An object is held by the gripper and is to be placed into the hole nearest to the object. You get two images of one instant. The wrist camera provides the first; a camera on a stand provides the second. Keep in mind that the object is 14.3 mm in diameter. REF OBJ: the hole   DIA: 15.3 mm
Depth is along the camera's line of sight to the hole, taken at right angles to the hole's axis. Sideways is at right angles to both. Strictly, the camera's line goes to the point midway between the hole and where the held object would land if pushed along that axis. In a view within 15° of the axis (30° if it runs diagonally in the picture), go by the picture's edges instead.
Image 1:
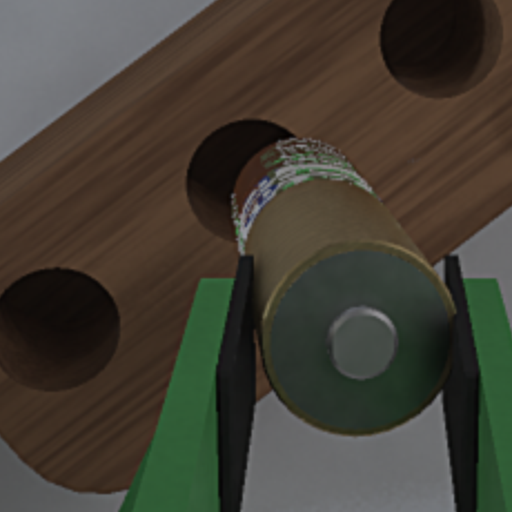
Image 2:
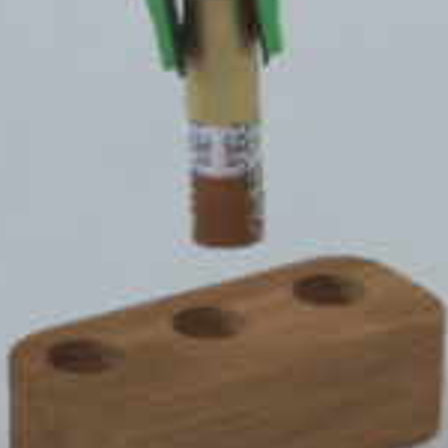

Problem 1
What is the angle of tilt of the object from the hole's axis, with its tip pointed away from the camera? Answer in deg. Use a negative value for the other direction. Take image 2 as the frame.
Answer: -5
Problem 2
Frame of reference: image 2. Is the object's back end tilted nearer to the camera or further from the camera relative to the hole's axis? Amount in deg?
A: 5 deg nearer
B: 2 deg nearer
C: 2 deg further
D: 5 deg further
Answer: D
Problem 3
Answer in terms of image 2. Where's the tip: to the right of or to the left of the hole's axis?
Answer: Right
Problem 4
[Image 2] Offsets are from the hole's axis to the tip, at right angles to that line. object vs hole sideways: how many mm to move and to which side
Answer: 3.4 mm, left
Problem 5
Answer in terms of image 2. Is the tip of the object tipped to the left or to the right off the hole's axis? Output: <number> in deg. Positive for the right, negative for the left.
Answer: 3
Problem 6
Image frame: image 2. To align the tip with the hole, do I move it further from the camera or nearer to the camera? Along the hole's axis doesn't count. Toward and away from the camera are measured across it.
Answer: Nearer
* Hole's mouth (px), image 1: [250, 181]
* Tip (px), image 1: [298, 203]
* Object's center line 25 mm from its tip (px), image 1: [323, 258]
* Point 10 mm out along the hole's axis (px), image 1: [260, 205]
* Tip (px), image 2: [228, 238]
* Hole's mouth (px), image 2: [209, 322]
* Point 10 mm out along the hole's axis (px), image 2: [210, 276]
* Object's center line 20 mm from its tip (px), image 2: [224, 140]
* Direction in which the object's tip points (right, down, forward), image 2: [0.05, 0.94, 0.32]
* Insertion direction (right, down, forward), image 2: [0.00, 0.91, 0.41]
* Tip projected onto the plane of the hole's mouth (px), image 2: [226, 318]
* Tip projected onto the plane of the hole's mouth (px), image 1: [277, 163]
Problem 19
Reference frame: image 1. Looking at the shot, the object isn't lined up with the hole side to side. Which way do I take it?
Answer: Left
